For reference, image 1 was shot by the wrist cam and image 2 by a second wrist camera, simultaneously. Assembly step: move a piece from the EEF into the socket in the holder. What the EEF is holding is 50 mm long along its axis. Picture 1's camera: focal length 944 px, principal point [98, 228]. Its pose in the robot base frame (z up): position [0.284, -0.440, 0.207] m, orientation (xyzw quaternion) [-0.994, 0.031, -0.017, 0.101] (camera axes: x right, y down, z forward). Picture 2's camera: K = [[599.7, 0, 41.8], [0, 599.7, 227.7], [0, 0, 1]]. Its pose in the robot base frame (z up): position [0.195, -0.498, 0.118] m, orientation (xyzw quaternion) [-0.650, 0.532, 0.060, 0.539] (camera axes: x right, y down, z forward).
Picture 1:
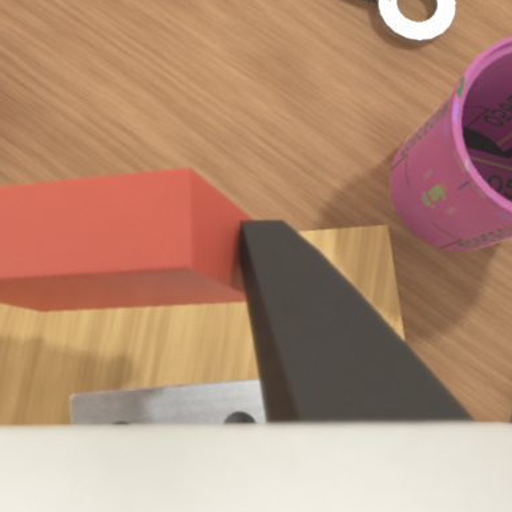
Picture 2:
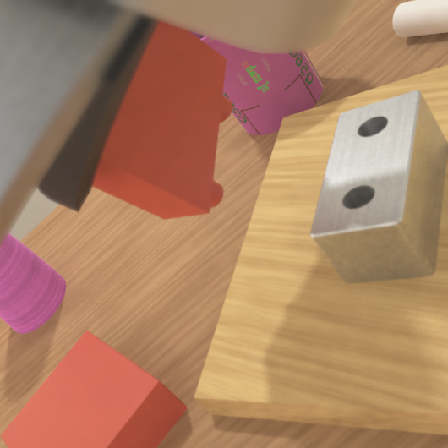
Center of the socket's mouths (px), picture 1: [181, 434]
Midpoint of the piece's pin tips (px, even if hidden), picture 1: [161, 275]
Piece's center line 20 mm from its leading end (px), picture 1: [123, 260]
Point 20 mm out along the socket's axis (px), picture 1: [194, 436]
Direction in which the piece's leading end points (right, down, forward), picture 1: [0.36, 0.17, 0.92]
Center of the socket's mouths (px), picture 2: [365, 160]
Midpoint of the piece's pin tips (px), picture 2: [218, 153]
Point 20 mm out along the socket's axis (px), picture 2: [324, 95]
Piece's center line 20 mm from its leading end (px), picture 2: [165, 121]
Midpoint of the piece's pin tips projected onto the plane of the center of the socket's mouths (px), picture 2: [249, 193]
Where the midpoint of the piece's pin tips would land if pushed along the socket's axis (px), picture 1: [154, 287]
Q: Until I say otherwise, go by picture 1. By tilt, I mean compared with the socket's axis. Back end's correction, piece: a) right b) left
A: a
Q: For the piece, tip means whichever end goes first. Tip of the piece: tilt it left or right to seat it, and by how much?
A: Left by 23°
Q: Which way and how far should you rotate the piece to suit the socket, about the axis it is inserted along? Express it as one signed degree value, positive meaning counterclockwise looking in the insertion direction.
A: +4°
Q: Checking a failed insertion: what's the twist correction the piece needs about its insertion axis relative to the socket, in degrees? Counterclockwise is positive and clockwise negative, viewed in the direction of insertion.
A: 4°
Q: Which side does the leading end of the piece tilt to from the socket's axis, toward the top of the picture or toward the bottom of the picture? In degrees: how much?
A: 1° up
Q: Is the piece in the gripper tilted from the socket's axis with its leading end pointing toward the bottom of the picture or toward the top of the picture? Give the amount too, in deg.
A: 1° up
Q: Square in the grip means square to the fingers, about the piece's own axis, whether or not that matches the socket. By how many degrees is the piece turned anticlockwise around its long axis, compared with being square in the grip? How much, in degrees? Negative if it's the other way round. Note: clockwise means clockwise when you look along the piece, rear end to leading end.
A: 0
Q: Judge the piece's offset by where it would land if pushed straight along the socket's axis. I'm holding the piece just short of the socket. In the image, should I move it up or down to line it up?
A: down
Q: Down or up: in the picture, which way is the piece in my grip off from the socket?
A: up
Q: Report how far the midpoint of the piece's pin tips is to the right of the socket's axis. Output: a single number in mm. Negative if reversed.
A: -5
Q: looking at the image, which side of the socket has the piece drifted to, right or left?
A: left
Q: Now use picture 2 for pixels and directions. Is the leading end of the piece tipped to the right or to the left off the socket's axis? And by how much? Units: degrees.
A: 12° right
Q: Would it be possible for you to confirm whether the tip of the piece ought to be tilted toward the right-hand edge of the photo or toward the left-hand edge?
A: It ought to be tilted toward the left-hand edge.
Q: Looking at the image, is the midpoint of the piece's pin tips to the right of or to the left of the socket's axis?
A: Left
